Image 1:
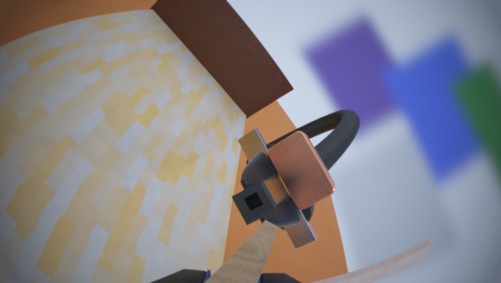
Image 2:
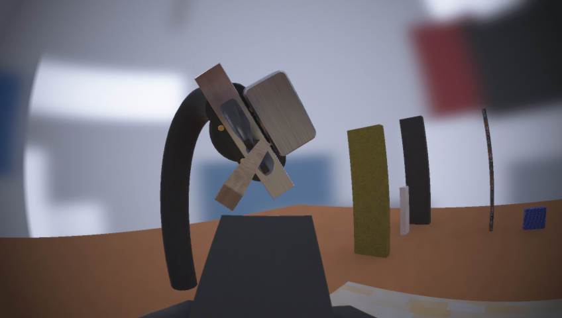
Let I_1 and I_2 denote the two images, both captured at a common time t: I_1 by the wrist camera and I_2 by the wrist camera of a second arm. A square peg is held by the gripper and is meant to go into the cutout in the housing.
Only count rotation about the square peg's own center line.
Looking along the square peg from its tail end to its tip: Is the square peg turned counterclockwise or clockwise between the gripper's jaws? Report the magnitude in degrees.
Clockwise, 28 deg
